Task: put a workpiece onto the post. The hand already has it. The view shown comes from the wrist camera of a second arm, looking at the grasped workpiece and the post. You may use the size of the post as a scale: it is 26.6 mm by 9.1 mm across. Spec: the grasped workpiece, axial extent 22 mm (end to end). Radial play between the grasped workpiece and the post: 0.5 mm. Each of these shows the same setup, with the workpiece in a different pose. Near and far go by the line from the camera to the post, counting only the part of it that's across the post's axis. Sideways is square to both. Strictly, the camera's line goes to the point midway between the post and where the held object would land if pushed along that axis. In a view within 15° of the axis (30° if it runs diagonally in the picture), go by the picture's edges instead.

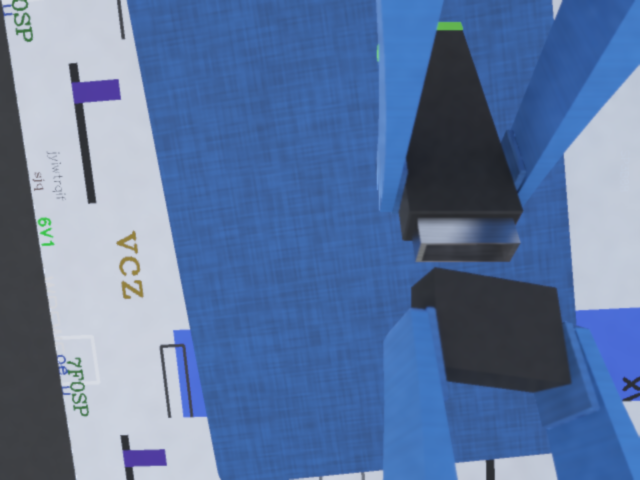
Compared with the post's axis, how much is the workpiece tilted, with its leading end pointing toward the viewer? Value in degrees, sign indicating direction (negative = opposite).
8
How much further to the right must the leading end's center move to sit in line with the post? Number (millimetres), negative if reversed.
-2
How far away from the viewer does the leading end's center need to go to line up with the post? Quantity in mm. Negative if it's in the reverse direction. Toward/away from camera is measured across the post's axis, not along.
6
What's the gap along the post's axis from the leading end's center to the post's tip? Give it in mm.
15 mm

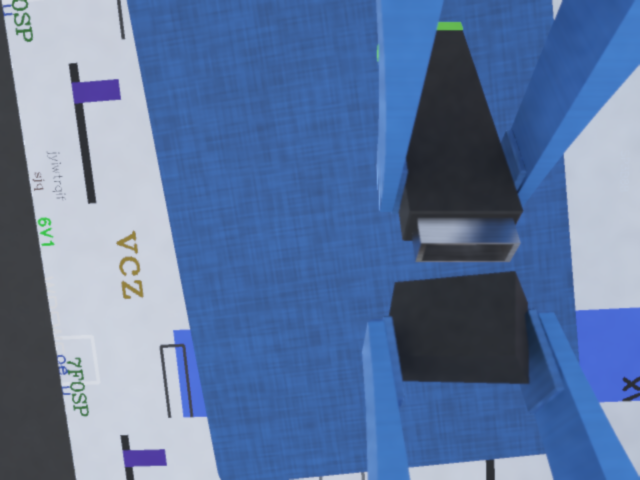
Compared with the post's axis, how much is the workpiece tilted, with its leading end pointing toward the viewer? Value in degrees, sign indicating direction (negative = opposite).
-6
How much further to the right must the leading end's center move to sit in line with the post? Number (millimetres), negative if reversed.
4
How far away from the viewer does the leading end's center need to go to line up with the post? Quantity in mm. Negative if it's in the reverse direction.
-1
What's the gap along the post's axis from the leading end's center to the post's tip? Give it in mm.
11 mm

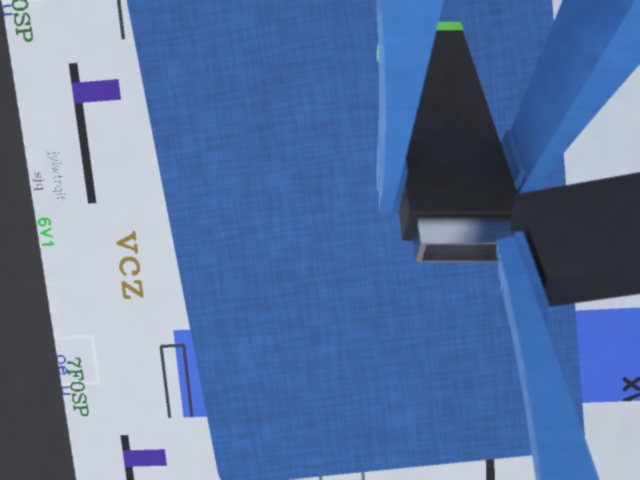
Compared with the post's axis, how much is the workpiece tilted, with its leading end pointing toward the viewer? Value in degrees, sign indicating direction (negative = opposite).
2
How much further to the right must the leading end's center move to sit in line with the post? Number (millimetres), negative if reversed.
-29
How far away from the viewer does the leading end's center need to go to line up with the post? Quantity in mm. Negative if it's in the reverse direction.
11
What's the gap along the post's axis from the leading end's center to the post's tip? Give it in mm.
1 mm

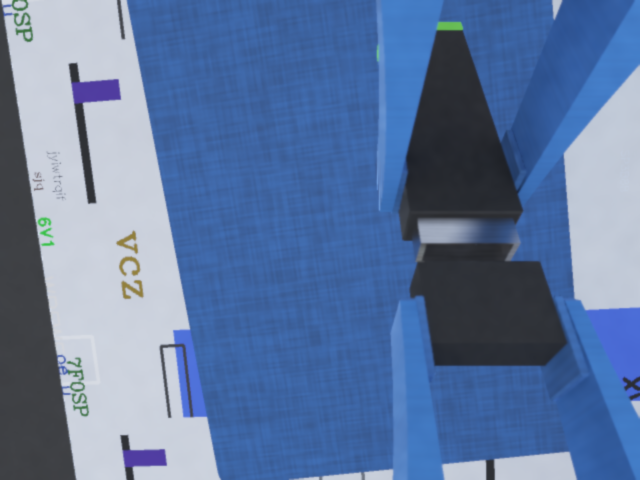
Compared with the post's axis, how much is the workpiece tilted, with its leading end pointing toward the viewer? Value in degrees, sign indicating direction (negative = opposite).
0
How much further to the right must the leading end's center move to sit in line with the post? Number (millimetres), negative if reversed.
0
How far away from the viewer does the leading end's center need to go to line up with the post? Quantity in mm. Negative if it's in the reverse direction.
0
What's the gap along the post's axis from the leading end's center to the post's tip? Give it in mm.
7 mm

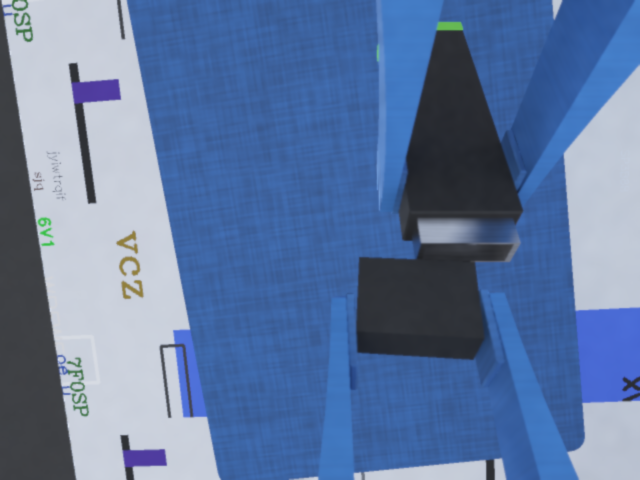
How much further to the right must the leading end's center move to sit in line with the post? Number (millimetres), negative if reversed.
15
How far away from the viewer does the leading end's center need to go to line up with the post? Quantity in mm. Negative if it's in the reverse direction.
-3
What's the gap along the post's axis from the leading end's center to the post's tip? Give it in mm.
2 mm

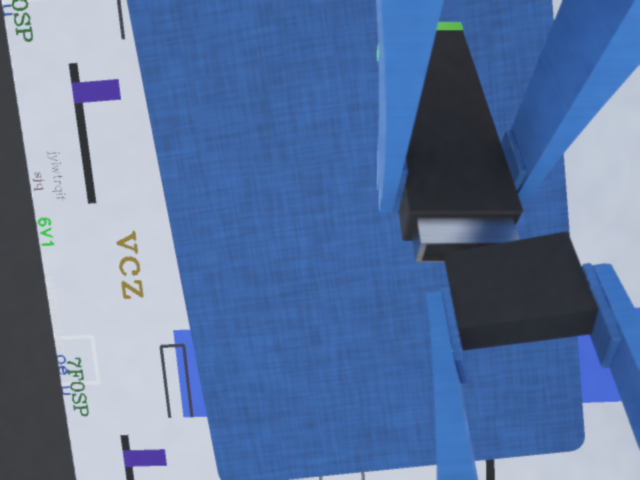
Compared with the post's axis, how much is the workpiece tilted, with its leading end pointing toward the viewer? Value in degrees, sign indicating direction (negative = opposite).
0
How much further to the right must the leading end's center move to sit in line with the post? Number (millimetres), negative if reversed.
-9
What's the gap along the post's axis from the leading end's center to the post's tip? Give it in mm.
1 mm
